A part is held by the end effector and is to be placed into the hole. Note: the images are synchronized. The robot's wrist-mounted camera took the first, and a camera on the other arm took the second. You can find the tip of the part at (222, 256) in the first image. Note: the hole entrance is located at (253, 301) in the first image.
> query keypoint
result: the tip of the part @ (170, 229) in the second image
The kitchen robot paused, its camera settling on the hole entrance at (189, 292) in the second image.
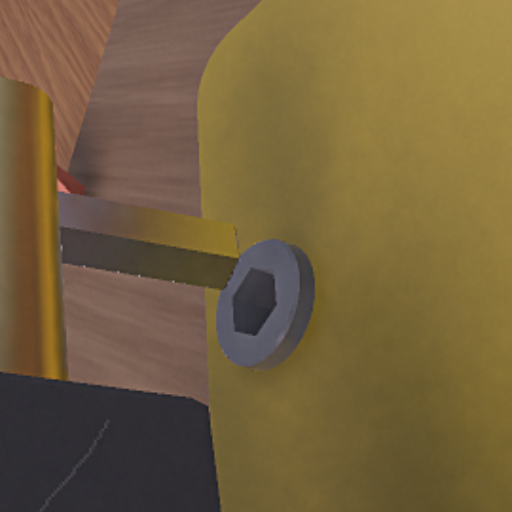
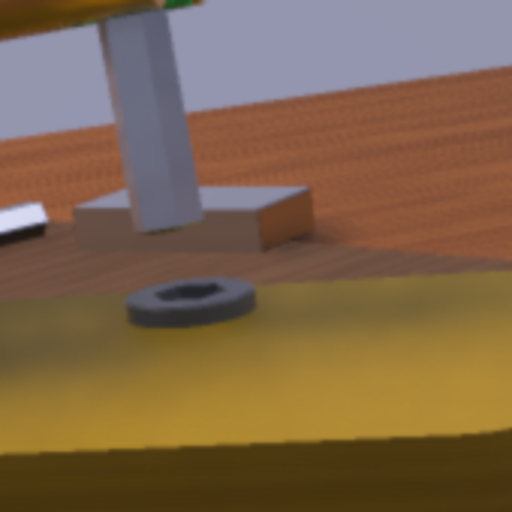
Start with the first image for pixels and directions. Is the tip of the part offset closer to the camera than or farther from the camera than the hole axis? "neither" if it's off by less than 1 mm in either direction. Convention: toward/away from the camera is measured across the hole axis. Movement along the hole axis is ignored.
closer

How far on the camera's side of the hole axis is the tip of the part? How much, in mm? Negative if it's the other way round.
5.7

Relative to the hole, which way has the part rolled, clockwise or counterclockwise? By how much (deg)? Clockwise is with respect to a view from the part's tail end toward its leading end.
0°

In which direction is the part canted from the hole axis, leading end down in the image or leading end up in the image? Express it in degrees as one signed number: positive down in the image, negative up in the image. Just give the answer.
-7
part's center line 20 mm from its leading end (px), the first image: (78, 231)
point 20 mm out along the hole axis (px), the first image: (126, 260)
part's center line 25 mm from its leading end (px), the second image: (136, 42)
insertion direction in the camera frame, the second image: [0.10, 0.98, 0.19]
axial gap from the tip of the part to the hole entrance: 10.2 mm
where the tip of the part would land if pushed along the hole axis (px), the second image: (178, 304)
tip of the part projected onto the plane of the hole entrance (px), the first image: (287, 278)

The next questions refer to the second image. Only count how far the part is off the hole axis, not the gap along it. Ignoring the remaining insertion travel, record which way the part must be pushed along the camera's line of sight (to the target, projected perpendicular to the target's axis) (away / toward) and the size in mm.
Away, 6.9 mm

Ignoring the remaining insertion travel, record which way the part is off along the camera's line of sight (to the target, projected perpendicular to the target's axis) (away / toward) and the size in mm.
Toward, 6.9 mm
